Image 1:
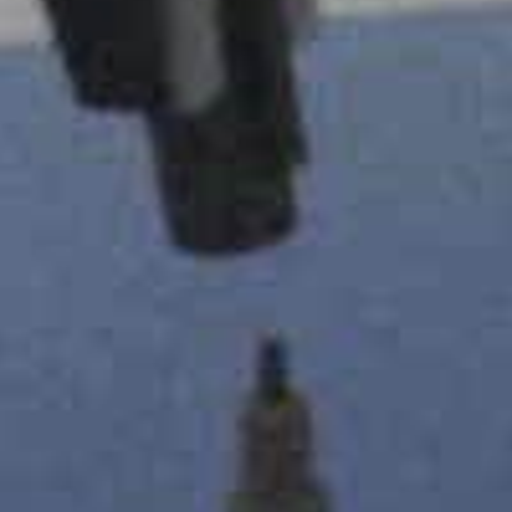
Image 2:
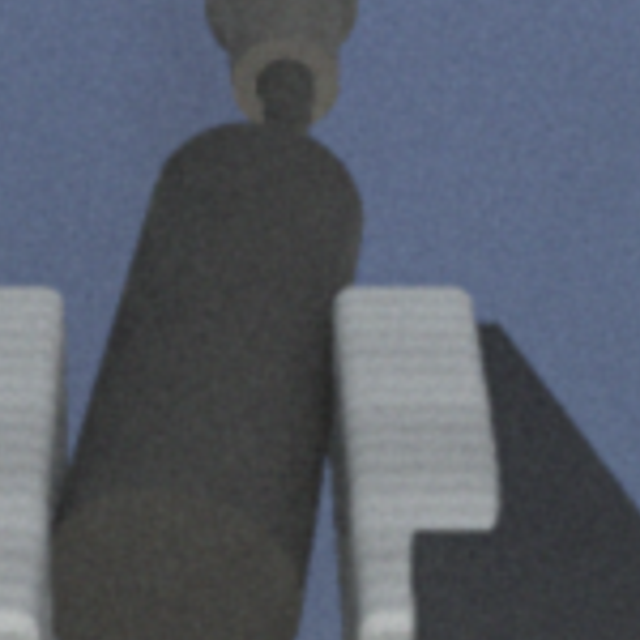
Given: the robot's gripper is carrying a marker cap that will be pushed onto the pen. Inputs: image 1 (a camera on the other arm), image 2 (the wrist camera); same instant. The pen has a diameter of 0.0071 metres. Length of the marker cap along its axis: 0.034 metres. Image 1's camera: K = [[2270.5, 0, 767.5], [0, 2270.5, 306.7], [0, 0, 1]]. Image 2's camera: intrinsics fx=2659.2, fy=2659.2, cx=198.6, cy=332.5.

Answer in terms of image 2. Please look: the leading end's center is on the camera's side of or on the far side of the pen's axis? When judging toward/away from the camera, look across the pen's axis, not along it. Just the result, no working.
Camera's side
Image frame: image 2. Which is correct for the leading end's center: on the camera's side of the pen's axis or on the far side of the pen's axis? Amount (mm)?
Camera's side, 2.1 mm
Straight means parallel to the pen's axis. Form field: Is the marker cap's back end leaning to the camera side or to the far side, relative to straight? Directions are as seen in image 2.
The back end leans 4° to the camera side.
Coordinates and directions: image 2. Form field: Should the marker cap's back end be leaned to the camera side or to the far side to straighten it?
The back end should be leaned 4° to the far side.
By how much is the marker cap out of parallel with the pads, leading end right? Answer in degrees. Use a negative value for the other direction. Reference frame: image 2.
+7
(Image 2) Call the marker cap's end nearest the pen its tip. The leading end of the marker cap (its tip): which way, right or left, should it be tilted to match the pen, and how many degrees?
Left, 7°
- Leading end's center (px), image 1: (234, 230)
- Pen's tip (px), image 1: (270, 339)
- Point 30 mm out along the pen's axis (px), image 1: (255, 15)
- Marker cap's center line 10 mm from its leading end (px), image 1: (215, 126)
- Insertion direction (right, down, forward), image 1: [-0.04, 0.93, 0.38]
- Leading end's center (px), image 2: (257, 213)
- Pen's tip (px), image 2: (288, 139)
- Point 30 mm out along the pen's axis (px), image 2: (305, 466)
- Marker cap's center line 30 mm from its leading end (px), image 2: (180, 547)
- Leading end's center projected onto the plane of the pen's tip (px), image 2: (254, 108)
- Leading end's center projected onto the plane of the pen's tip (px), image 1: (240, 345)
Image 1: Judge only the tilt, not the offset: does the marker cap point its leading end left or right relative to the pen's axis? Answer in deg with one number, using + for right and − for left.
+7
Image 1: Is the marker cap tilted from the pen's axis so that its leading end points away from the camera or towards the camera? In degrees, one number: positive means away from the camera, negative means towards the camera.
+5
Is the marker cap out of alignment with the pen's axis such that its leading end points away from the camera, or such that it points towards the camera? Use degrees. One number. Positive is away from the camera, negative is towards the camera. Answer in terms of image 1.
+5
